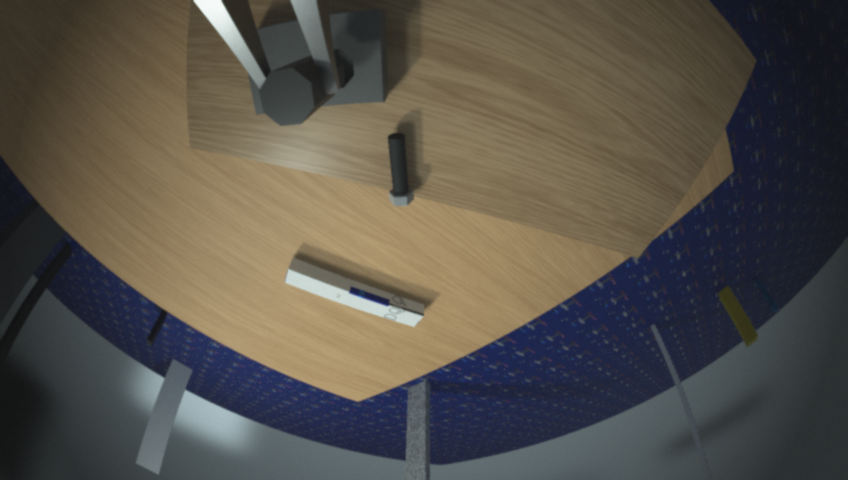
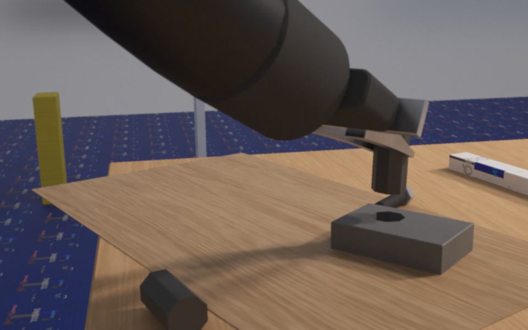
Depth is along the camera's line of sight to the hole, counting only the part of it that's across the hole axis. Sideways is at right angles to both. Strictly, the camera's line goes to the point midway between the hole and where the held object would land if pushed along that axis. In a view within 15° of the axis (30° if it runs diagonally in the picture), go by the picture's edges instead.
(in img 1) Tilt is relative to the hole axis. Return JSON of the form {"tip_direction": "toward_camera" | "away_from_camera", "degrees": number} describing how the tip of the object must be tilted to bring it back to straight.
{"tip_direction": "away_from_camera", "degrees": 2}
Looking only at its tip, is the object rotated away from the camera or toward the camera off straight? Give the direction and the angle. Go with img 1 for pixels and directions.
Toward the camera, 2°
